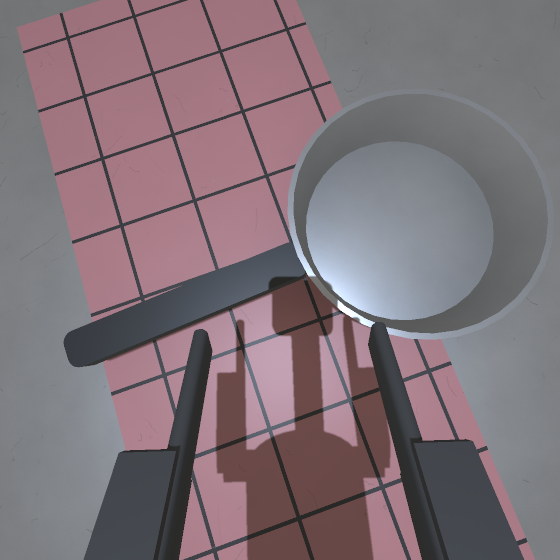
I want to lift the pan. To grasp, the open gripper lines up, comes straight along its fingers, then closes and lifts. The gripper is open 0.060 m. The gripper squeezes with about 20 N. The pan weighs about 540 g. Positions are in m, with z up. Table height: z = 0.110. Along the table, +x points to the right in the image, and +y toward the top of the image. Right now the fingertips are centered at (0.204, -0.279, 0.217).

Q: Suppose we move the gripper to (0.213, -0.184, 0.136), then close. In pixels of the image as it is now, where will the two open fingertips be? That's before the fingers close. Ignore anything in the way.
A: (255, 192) and (347, 188)

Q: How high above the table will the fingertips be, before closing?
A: 0.026 m

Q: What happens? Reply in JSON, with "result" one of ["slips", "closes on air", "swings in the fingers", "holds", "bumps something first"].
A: {"result": "swings in the fingers"}

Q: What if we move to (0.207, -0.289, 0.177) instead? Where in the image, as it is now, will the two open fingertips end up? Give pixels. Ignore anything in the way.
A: (234, 360) and (357, 355)

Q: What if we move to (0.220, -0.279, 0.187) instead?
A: (258, 339) and (387, 334)

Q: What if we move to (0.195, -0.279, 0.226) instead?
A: (177, 339) and (346, 332)

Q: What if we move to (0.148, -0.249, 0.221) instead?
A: (67, 263) and (220, 256)

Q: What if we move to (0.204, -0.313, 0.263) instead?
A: (163, 487) and (418, 479)

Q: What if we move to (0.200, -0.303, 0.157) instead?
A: (226, 385) and (338, 381)

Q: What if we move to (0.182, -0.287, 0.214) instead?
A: (156, 361) and (310, 355)

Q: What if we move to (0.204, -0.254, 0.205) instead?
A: (218, 280) and (360, 274)
